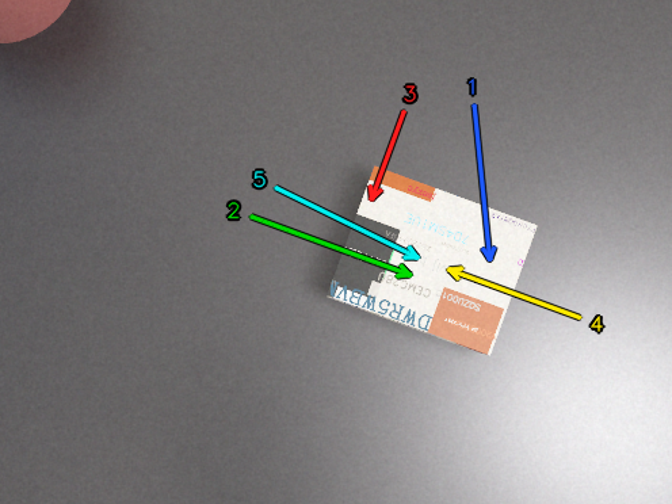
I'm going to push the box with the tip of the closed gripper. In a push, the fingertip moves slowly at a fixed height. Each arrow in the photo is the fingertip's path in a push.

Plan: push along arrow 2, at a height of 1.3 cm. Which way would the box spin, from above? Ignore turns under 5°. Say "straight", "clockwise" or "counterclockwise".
counterclockwise
